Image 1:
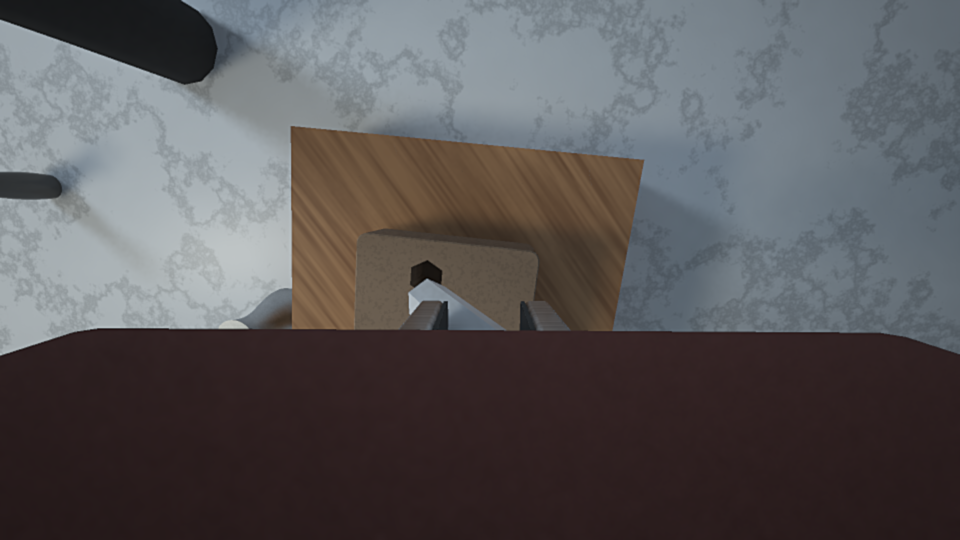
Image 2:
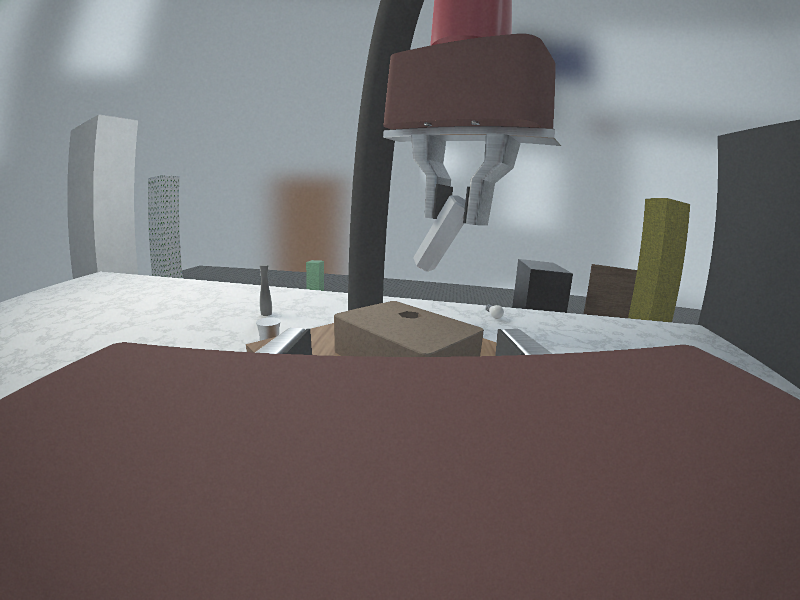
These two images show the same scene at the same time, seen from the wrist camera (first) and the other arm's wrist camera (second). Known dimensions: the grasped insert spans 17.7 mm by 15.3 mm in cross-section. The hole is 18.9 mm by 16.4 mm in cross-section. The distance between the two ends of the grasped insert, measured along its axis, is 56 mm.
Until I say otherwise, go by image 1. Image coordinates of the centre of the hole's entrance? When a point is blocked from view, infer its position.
(426, 277)

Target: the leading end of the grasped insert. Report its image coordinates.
(426, 299)

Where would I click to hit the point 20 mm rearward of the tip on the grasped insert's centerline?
(447, 317)

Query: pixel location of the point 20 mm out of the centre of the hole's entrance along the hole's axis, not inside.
(416, 287)

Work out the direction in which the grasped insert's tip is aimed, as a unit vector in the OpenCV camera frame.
[-0.49, -0.25, 0.83]

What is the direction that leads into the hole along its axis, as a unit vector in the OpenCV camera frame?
[0.06, -0.19, 0.98]

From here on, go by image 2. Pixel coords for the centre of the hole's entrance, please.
(410, 314)

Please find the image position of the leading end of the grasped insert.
(423, 264)

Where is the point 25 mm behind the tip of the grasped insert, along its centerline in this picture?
(439, 238)

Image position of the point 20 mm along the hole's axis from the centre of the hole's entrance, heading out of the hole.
(411, 289)

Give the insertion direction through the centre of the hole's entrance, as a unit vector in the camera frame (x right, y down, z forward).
[-0.05, 0.96, 0.27]

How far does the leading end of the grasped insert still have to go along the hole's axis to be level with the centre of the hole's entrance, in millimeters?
40.2 mm

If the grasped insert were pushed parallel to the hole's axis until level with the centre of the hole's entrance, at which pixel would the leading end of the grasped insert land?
(419, 317)

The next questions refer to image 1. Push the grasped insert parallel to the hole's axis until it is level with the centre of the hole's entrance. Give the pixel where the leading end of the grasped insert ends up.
(443, 277)

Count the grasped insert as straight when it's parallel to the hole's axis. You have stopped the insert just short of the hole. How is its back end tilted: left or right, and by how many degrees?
Right, 33.2°

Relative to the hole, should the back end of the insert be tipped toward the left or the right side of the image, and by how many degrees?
Toward the left side, 33.2 degrees

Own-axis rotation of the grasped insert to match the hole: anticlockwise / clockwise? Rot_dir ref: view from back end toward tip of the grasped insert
clockwise

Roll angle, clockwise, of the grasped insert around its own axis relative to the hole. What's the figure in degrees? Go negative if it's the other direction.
-5.7

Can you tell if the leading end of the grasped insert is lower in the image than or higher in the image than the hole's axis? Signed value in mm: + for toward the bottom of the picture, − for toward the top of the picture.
-0.2

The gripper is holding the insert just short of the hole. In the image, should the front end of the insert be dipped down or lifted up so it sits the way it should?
down

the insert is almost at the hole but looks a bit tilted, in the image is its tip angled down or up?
its tip is angled up.

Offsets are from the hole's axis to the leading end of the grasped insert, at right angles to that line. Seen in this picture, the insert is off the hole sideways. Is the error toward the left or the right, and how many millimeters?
Toward the right, 8.9 mm

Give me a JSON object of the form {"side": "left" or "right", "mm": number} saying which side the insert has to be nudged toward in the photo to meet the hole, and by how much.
{"side": "left", "mm": 8.9}
